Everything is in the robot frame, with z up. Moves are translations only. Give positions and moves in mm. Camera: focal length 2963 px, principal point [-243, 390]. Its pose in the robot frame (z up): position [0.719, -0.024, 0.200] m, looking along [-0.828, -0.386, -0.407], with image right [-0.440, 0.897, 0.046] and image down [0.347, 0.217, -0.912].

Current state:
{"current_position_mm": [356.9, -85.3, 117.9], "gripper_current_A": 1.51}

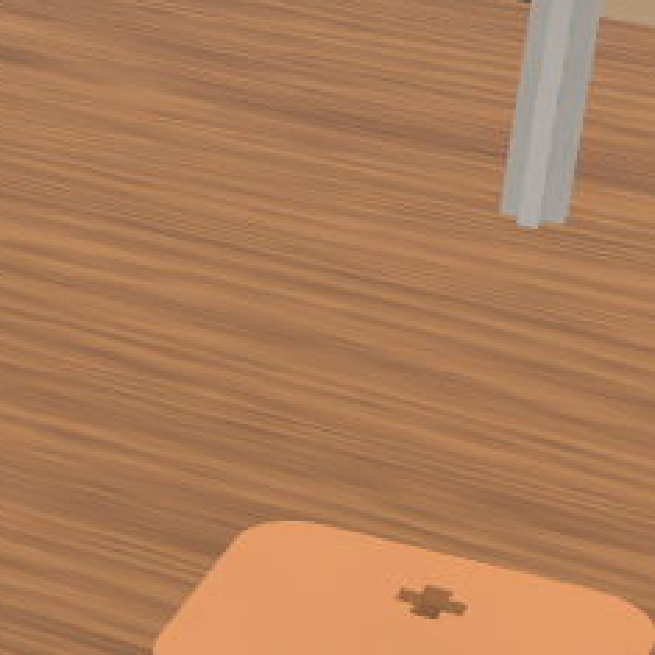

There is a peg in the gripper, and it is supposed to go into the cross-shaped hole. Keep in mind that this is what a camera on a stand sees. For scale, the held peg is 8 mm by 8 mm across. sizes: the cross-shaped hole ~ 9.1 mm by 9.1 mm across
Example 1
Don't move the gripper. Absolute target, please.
[356.9, -85.3, 117.9]

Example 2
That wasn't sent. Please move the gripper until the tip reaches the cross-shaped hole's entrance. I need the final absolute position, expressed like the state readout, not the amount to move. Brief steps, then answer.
Now at [356.9, -85.3, 117.9]
Move by [5.2, -4.1, -53.5]
x: 356.9 + 5.2 = 362.1
y: -85.3 - 4.1 = -89.4
z: 117.9 - 53.5 = 64.4
So: [362.1, -89.4, 64.4]
